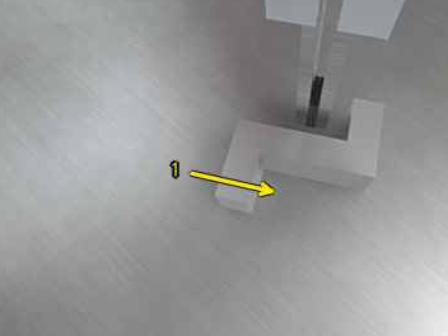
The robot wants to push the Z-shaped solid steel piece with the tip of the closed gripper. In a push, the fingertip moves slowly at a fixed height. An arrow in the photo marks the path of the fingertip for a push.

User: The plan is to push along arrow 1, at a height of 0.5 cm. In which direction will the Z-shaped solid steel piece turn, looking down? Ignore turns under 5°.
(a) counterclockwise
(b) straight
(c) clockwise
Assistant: a
